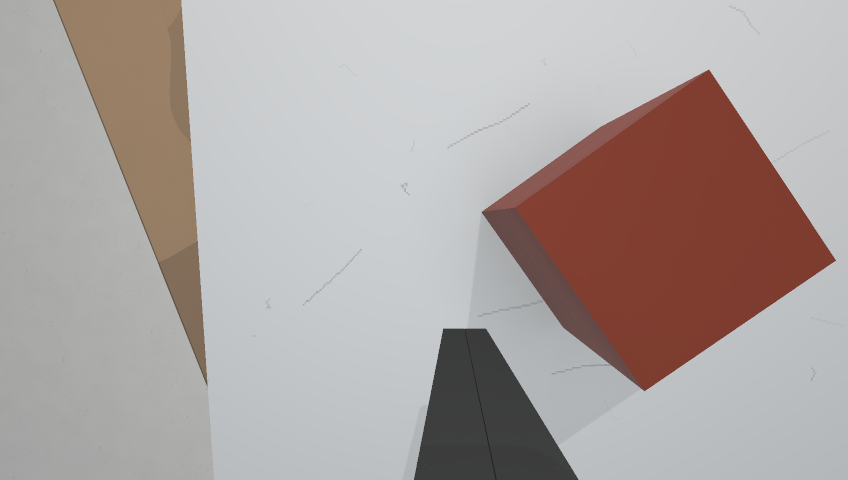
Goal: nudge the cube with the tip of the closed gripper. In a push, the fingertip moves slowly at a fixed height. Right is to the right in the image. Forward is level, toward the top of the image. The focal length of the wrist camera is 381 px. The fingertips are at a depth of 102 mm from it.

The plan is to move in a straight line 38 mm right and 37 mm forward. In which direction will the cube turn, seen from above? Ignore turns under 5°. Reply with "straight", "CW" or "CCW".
CW

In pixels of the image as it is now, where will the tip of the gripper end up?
(607, 211)
